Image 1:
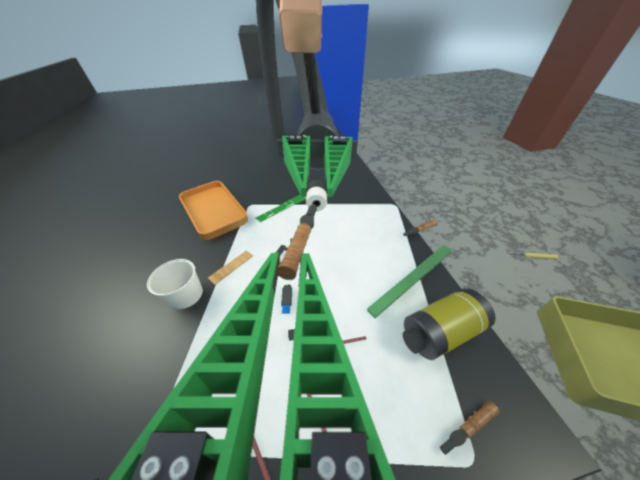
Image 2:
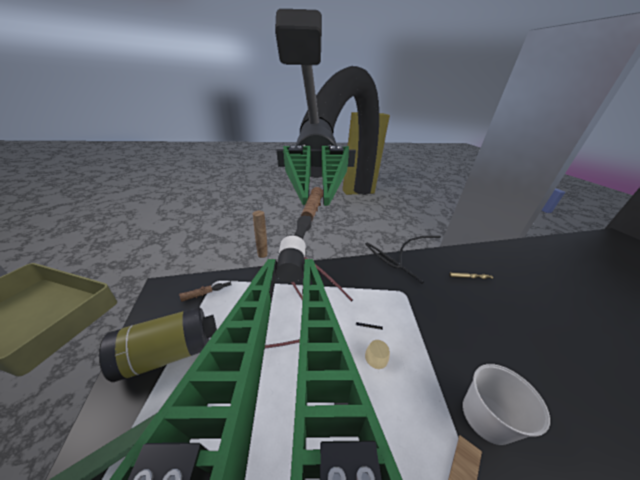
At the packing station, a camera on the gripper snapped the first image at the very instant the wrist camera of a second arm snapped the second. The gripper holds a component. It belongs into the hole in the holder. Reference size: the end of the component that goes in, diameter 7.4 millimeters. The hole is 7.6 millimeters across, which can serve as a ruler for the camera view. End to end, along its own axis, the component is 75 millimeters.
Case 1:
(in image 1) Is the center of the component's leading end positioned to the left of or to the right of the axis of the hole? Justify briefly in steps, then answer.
Leading end at [313, 207], hole at [316, 203]
Gap along the axis ≈ 7.0 mm
Pushed straight in, it lands at [313, 203]
Its miss has a component of 3.3 px to the left
Scale that way ≈ 1.15 px/mm
Offset = 3.3 / 1.15 = 2.9 mm
Answer: Left
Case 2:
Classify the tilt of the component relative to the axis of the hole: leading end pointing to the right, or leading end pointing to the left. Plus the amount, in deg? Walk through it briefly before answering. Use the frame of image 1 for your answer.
Leading end at [313, 207]
50 mm back along its center line: [297, 246]
If it were straight, that would be at [311, 247]
The difference has a component of 14.4 px to the left
At about 1.45 px/mm, that's 14.4 / 1.45 = 9.9 mm
Its rear end leans asin(9.9 / 50) = 11° that way, so its leading end points to the right
Answer: 11° right
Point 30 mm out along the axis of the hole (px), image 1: [316, 223]
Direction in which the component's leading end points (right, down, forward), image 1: [0.20, -0.63, 0.75]
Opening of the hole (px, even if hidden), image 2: [293, 245]
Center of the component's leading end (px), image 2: [297, 239]
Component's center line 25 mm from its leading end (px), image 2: [305, 220]
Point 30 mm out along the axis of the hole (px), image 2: [295, 221]
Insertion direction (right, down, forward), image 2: [0.01, 0.63, -0.78]
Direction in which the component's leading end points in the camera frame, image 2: [-0.19, 0.61, -0.77]
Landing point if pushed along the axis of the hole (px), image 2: [297, 245]
